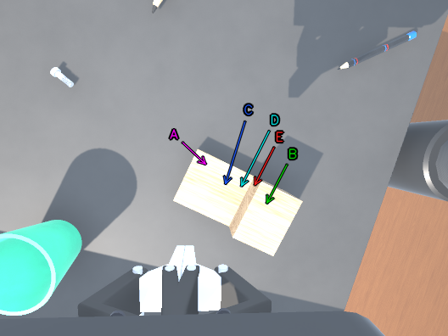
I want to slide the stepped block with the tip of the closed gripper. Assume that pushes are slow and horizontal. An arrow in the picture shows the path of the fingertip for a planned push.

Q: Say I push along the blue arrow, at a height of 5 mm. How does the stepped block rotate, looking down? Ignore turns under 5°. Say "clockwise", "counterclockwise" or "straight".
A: counterclockwise
